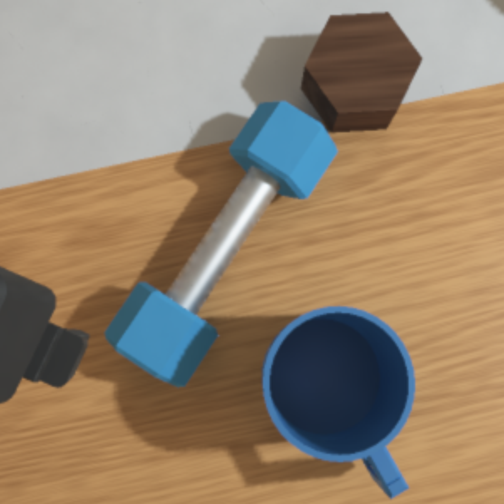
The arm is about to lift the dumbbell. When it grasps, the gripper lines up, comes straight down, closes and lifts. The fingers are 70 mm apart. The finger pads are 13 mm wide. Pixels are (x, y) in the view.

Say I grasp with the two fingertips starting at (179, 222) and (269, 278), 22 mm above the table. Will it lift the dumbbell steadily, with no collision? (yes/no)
yes
